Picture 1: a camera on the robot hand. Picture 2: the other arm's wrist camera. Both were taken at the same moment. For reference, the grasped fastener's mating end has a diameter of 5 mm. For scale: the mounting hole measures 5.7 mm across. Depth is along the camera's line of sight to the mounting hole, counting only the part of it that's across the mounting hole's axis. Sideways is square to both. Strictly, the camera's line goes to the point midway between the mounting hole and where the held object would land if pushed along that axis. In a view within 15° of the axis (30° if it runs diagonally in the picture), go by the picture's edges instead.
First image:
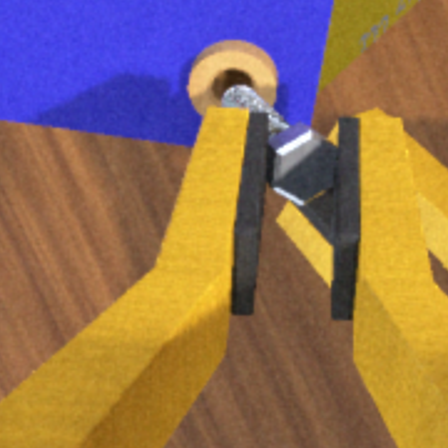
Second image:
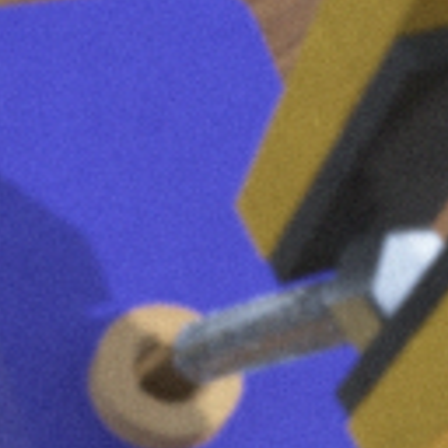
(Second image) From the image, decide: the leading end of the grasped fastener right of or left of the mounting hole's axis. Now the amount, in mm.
right, 1.3 mm
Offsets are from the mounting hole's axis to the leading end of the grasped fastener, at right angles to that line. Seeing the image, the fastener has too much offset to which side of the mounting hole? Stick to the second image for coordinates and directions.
The right
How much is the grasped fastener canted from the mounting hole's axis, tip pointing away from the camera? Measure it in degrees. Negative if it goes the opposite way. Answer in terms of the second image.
6
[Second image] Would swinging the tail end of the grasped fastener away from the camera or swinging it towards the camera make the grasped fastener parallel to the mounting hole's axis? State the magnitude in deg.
away, 6°
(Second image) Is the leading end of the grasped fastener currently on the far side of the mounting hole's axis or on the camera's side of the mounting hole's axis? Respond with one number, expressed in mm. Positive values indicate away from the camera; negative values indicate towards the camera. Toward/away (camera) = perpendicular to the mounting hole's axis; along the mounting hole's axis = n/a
-0.2
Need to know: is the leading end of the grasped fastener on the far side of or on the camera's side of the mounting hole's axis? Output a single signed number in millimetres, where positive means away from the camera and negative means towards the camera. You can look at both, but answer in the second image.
-0.2
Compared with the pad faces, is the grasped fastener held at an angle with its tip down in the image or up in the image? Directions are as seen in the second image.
up
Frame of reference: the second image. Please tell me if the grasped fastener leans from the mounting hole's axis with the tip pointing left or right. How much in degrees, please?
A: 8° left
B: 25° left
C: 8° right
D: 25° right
B
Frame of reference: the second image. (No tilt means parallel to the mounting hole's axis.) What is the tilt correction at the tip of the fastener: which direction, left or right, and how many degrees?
Right, 25°
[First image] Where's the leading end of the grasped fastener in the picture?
(238,102)
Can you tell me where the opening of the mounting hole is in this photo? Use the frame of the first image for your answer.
(232,90)
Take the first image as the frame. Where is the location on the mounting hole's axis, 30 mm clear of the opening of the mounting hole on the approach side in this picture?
(210,226)
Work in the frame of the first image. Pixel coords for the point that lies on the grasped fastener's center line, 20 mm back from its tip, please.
(293,156)
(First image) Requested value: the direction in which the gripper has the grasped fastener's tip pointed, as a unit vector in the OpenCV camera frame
[-0.43, -0.25, 0.87]
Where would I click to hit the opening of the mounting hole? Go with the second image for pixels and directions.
(170,369)
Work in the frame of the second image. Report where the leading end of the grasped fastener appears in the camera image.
(197,352)
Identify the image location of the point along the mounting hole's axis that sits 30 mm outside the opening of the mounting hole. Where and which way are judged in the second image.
(294,137)
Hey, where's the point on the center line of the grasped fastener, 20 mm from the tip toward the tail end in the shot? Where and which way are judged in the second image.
(373,301)
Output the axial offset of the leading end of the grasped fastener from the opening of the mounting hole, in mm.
4.2 mm
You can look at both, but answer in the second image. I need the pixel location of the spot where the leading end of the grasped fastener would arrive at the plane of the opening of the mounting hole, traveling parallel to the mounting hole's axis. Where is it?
(183,378)
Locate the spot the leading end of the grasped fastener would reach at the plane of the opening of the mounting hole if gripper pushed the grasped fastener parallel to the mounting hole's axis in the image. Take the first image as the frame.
(240,86)
